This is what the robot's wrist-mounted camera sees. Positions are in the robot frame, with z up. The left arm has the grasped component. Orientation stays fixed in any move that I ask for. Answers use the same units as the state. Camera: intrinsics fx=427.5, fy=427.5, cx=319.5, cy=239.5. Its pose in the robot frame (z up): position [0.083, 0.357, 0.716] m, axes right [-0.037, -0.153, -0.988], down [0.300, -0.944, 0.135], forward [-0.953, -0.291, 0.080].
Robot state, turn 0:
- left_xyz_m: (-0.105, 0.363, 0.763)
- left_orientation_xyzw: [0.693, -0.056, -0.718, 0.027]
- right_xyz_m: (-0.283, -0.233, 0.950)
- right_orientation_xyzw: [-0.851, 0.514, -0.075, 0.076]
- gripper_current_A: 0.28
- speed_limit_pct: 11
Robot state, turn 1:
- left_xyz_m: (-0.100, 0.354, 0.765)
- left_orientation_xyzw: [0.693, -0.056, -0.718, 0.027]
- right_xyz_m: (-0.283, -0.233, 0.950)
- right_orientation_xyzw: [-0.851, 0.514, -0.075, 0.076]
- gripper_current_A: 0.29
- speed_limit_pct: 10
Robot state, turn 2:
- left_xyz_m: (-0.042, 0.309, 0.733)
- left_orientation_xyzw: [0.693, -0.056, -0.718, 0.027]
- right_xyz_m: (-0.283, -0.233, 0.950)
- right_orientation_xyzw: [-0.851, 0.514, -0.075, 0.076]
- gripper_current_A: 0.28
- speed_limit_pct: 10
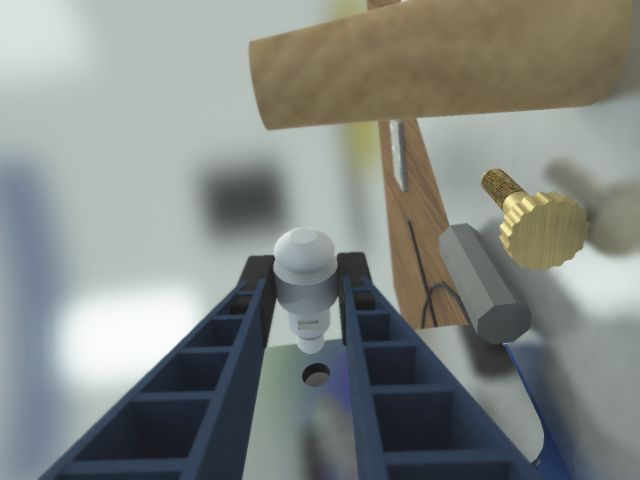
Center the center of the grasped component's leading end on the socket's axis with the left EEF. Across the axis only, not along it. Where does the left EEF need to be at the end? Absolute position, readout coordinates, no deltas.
(-0.043, 0.309, 0.734)
